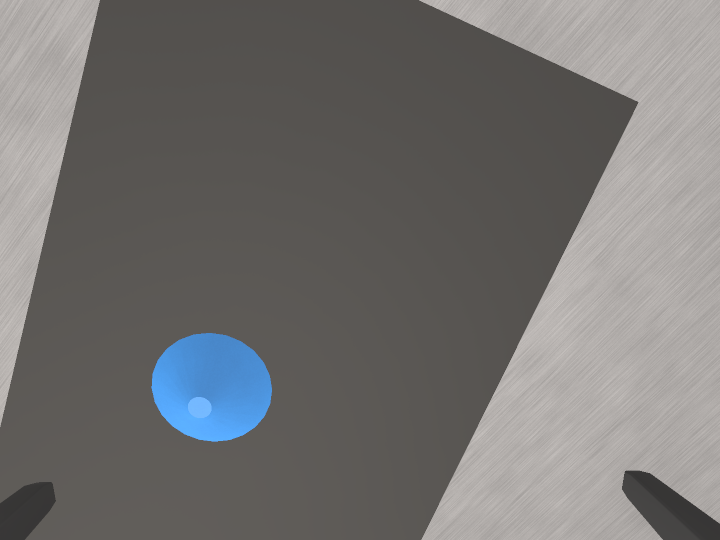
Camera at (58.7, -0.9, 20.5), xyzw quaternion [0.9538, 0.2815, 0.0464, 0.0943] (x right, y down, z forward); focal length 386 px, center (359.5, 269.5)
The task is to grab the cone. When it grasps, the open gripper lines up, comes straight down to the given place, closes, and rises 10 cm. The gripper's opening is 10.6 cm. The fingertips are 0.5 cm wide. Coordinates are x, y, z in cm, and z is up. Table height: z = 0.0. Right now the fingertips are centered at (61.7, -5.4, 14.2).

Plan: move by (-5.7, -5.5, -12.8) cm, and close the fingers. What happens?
The fingers miss it, and close on air.
